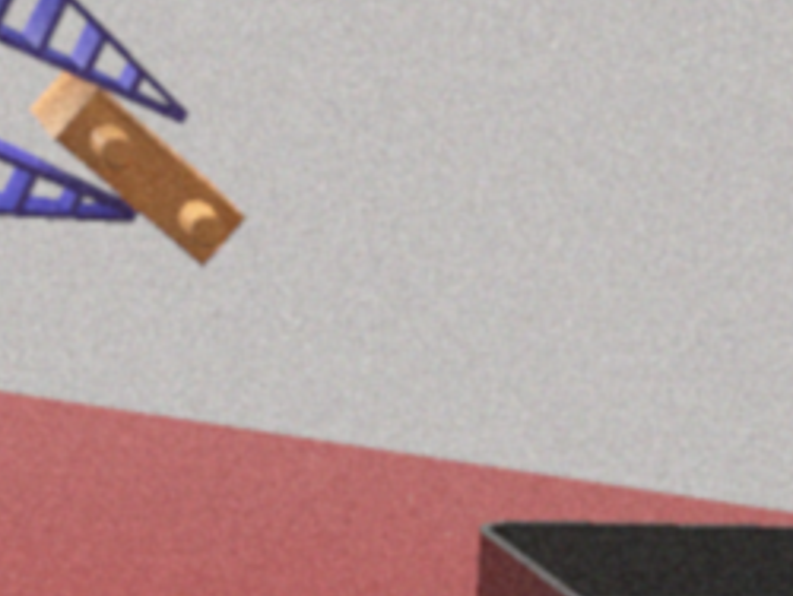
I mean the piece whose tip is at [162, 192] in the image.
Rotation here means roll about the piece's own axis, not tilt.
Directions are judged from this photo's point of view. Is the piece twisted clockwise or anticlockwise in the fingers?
Clockwise

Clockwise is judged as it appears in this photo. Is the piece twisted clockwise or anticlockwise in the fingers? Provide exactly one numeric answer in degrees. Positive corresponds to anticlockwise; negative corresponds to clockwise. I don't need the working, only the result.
-15.3

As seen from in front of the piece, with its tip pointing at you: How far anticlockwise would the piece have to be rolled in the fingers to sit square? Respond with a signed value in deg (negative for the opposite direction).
15.3
